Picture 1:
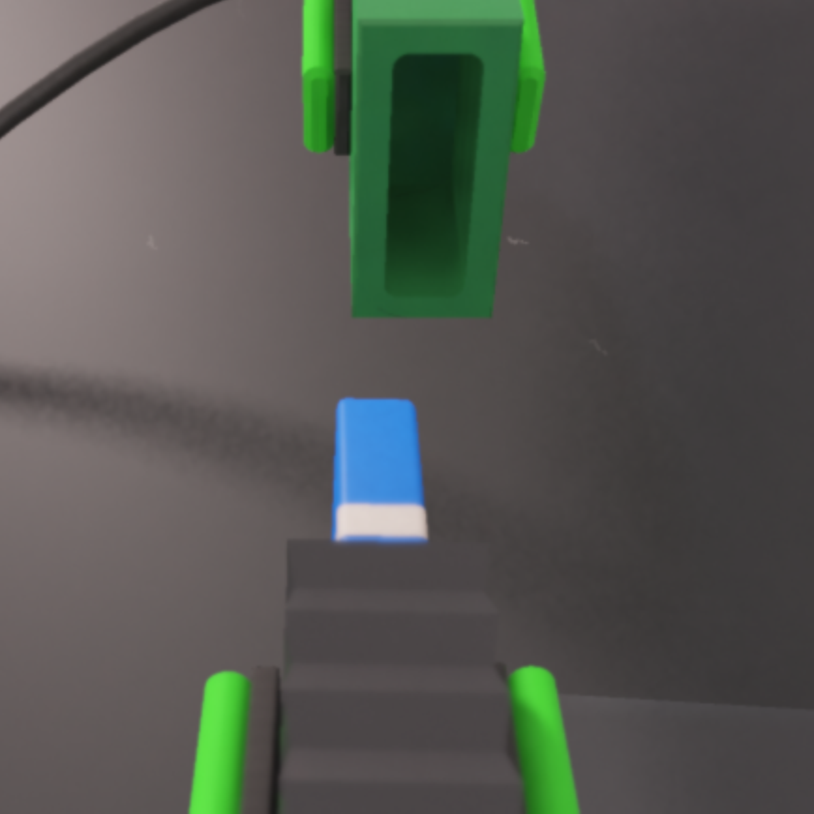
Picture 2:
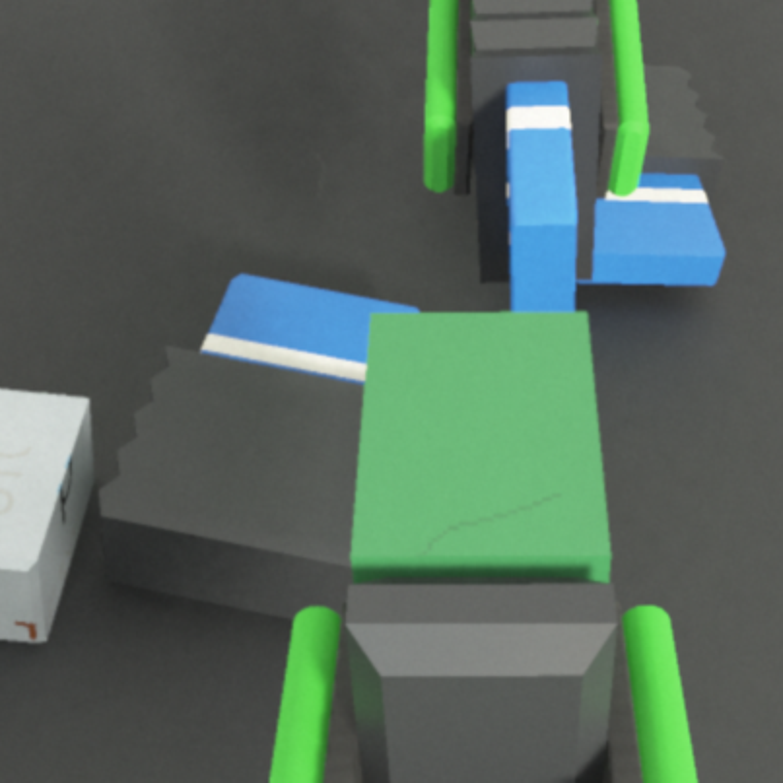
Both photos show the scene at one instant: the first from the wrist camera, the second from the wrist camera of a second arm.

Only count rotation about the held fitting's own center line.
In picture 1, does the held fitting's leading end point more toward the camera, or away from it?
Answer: away
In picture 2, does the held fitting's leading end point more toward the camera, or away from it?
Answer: toward
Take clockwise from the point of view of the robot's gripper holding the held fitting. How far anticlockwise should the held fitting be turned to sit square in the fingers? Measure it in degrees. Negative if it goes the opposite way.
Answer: 4
